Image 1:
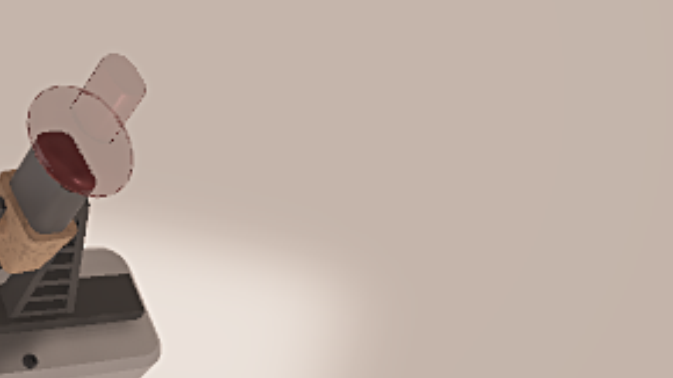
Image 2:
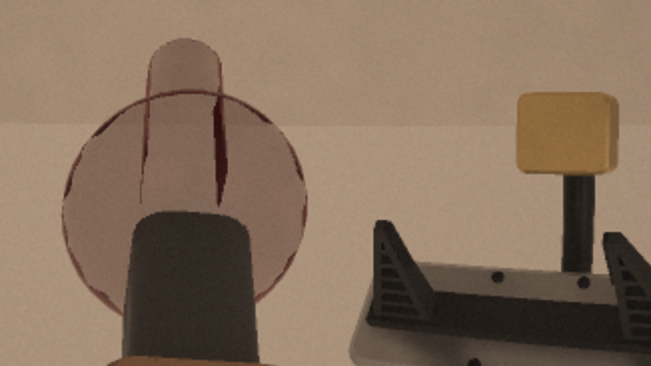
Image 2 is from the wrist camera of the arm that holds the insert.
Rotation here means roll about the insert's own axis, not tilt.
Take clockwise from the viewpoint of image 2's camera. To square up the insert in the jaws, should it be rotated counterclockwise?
Yes
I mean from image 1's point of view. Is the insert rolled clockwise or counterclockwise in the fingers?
Counterclockwise
